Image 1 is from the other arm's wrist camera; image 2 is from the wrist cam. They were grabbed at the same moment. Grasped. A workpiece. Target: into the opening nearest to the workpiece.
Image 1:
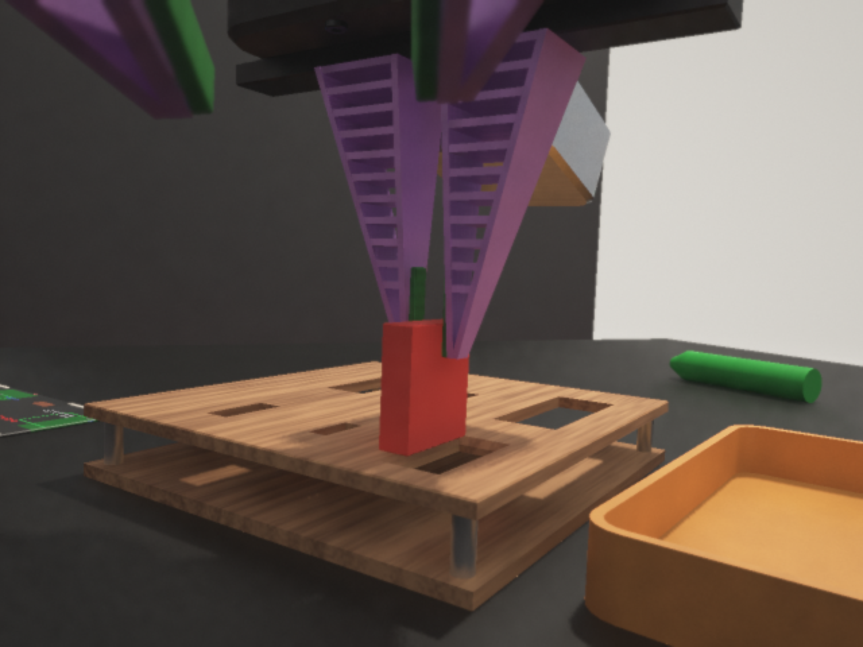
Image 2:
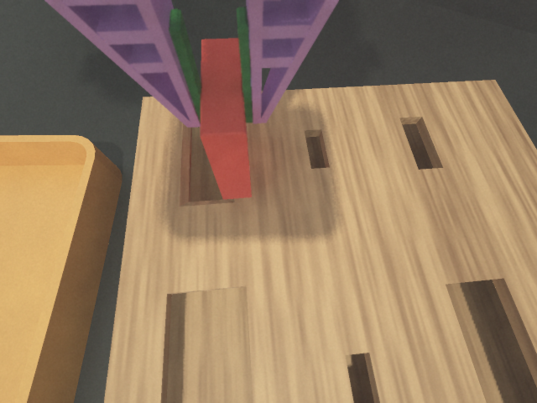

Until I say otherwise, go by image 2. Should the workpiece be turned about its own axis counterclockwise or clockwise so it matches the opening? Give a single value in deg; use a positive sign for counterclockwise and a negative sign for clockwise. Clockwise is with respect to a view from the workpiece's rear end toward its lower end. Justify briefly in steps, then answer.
Across its lower end, its midline runs from [222, 161] to [248, 159]
Matched to the opening, that would run from [222, 161] to [248, 159]
So it's rolled about 0°
=> 0
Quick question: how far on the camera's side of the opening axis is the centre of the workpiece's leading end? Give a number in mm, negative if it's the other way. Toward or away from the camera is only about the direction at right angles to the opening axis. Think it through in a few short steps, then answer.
Image 2: lower end at [235, 160], opening at [207, 155]
Image 1: lower end at [424, 443], opening at [449, 452]
Let g be the gap along the axis, d the offset away from image 2's camera, and s the offset to the right in image 2
s ≈ 7.7 mm
In image 2 it looks -4.0 mm out along the axis: 0.57 g + 0.82 d - 0.07 s = -4.0
In image 1 it looks 1.8 mm out along the axis: 0.97 g - 0.24 d + 0.09 s = 1.8
Solving: g = 0.1 mm, d = -4.3 mm
=> 4.3
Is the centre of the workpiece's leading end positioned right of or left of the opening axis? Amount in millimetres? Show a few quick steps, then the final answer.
Lower end at [235, 160], opening at [207, 155]
Gap along the axis ≈ 0.1 mm
Pushed straight in, it lands at [235, 161]
Its miss has a component of 26.2 px right
Scale that way ≈ 3.41 px/mm
Offset = 26.2 / 3.41 = 7.7 mm
=> right, 7.7 mm
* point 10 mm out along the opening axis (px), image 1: [450, 408]
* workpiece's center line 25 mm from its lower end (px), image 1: [428, 336]
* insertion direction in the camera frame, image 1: [-0.04, 1.00, 0.08]
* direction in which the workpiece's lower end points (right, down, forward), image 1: [-0.04, 1.00, 0.08]
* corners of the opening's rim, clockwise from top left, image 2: [189, 119], [224, 117], [227, 196], [186, 199]
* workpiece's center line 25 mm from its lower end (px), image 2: [223, 94]
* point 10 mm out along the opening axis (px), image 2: [199, 134]
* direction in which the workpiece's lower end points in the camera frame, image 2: [-0.03, 0.38, 0.92]
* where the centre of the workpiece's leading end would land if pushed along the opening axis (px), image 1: [424, 443]
